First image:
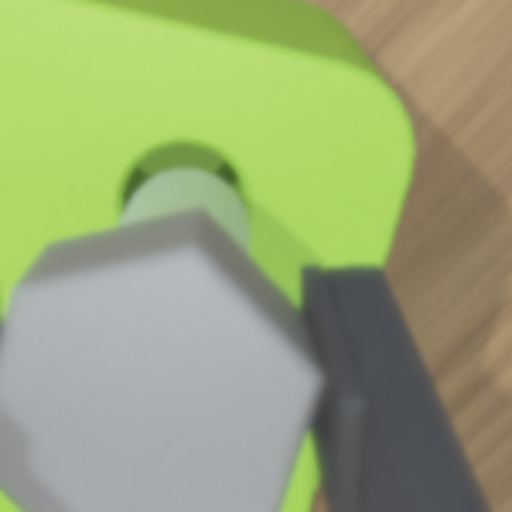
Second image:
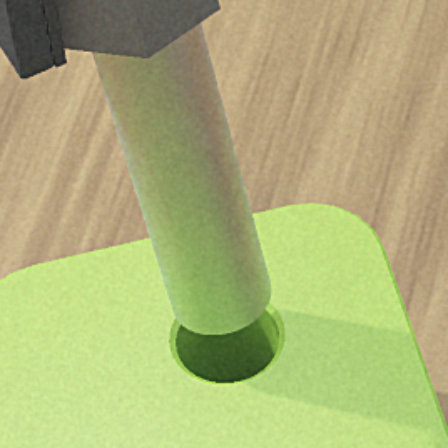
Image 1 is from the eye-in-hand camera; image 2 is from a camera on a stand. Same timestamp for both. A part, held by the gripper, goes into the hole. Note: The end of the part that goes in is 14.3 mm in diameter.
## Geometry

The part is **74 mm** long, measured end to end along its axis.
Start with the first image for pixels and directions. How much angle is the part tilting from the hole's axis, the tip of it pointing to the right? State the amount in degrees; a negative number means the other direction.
3
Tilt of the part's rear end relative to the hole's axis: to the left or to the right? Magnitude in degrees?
Left, 3 deg
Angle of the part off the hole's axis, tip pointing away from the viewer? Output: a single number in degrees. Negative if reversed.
9
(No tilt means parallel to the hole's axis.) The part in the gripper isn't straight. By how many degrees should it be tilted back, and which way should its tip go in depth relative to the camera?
9°, tip toward the camera
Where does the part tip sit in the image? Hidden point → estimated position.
(186, 229)
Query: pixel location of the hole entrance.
(184, 206)
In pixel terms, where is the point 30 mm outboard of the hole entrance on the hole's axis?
(190, 295)
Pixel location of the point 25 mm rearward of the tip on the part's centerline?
(177, 271)
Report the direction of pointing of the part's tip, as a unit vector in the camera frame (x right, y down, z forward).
[0.00, -0.27, 0.96]
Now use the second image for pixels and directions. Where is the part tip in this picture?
(223, 301)
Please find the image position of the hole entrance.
(227, 336)
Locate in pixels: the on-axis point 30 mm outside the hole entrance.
(211, 209)
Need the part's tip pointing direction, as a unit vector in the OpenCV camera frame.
[0.15, 0.72, 0.68]
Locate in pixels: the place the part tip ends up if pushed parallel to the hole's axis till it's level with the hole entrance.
(227, 336)
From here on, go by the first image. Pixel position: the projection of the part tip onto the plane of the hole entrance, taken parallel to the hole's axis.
(184, 207)
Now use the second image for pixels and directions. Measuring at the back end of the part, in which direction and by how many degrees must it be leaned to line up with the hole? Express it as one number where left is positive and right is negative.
-6°
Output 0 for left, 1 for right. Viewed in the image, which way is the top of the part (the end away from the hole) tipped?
0
